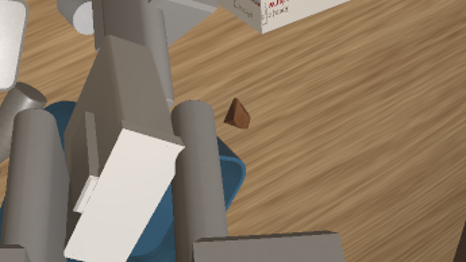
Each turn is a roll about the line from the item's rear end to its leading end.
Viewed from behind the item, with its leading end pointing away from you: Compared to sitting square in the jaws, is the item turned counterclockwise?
no
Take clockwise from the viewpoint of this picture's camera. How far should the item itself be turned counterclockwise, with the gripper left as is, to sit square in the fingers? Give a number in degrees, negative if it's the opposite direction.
26
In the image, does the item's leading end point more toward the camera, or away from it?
away
